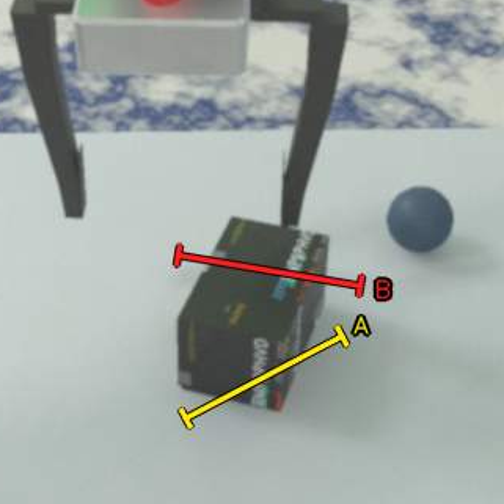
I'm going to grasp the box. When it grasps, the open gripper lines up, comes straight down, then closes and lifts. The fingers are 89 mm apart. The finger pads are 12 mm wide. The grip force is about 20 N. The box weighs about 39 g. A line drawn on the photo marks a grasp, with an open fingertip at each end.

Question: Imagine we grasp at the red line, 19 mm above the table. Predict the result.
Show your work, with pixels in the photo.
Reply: Open fingertips: (178, 255) and (360, 285)
Way in: clear.
The fingers overlap it by 23 mm from their tips.
Width at the pads: 47 mm
Once gripped, the pads press on it head-on.
Weight: about 39 g
Center of mass: (255, 310), 35 mm horizontally from the middle of where it's gripped
The pads can hold that.
Answer: It's held firmly, and lifts cleanly.
